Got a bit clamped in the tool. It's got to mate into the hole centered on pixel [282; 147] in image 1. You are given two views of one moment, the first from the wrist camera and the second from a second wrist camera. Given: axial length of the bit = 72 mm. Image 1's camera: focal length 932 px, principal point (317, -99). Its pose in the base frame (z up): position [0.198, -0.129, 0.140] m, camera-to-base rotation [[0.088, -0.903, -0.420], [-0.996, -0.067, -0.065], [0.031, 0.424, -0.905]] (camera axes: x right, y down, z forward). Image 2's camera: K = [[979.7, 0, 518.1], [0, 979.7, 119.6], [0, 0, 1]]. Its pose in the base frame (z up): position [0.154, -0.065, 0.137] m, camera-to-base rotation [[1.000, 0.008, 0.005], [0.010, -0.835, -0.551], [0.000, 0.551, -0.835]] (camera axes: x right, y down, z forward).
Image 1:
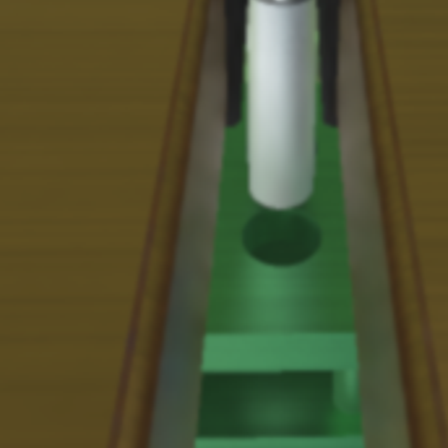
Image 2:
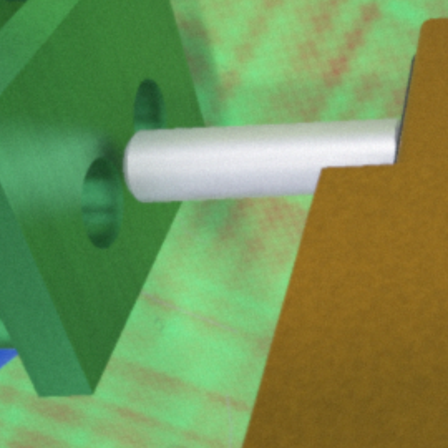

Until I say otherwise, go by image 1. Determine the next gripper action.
Shift the bit 10.6 mm away from the camera. Then slide it straight in.
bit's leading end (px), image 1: (281, 189)
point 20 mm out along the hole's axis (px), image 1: (283, 32)
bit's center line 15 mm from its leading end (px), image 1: (281, 100)
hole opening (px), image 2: (151, 119)
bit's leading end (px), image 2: (136, 166)
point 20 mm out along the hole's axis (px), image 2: (305, 111)
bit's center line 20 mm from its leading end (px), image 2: (301, 159)
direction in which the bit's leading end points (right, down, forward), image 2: [-1.00, 0.05, 0.03]
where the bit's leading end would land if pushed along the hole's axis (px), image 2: (122, 167)
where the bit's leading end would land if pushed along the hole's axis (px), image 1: (281, 198)
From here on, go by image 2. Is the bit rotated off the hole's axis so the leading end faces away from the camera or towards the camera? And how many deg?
0°
